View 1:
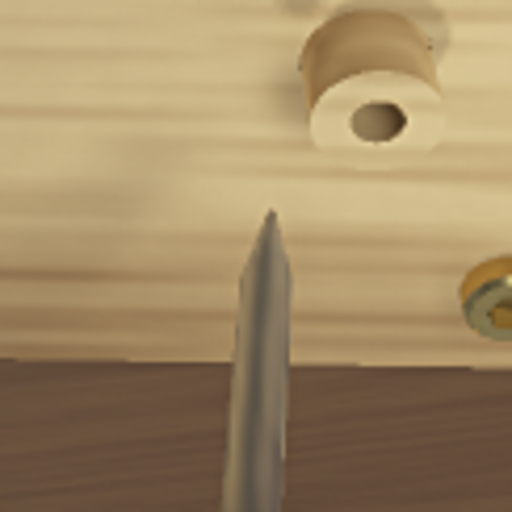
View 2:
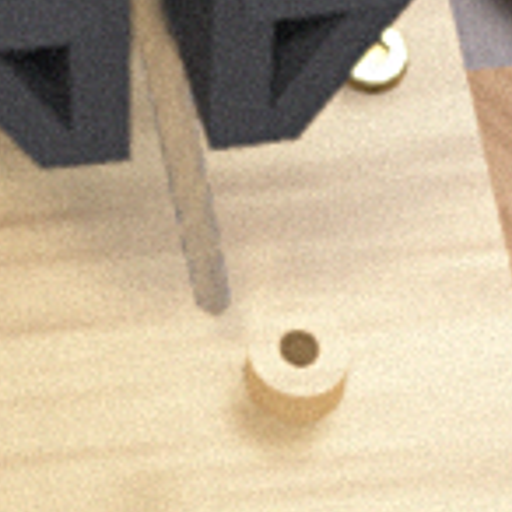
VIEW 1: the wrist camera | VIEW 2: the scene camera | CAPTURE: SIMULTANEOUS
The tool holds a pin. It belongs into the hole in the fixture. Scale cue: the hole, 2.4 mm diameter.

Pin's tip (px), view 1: [271, 211]
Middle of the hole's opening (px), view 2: [299, 348]
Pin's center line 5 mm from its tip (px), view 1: [263, 328]
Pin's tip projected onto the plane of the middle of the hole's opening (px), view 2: [212, 354]
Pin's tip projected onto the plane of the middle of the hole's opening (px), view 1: [261, 117]
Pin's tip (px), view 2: [216, 315]
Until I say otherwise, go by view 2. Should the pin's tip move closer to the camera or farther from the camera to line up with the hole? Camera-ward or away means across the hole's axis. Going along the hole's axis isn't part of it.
Farther
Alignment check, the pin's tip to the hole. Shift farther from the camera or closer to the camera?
Farther
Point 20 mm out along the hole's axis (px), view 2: [325, 178]
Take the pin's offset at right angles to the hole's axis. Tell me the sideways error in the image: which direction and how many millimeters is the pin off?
Left, 4.7 mm
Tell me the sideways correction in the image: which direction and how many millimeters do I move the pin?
Right, 4.7 mm
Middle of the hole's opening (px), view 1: [378, 122]
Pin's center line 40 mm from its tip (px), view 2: [156, 28]
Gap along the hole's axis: 4.9 mm
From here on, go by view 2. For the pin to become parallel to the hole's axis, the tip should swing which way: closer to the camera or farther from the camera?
Closer
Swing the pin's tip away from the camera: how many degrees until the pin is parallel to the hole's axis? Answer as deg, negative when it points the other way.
-8
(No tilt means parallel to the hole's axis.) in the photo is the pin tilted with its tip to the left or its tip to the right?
right
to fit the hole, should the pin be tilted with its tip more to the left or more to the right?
left
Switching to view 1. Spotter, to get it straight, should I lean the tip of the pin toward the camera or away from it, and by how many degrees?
Away from the camera, 5°
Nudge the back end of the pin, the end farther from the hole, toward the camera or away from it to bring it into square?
Toward the camera
